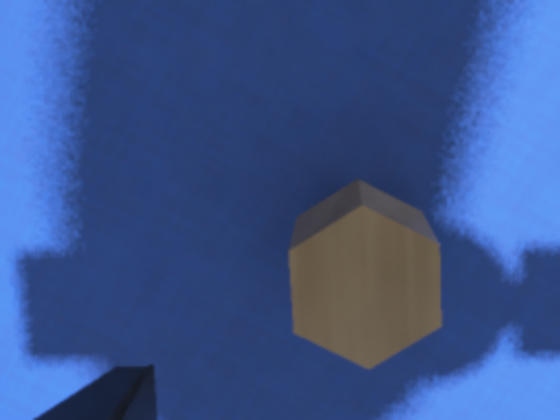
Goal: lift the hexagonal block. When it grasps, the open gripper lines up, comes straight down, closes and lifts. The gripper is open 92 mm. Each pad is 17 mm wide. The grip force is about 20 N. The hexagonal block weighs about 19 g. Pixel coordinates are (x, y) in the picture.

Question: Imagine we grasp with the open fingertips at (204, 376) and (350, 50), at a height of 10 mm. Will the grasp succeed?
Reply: No.
